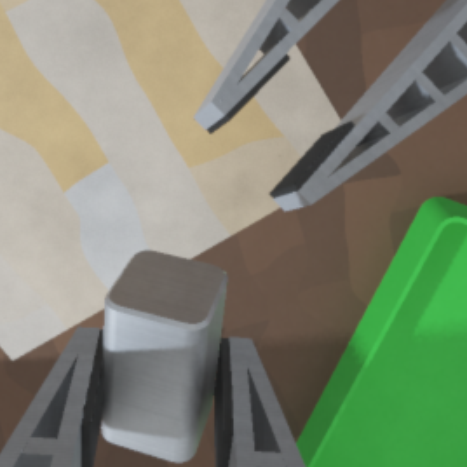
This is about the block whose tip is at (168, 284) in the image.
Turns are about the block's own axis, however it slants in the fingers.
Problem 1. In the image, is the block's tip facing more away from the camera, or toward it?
toward

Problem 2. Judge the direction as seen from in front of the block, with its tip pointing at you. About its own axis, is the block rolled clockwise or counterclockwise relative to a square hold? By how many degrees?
15.8 degrees clockwise
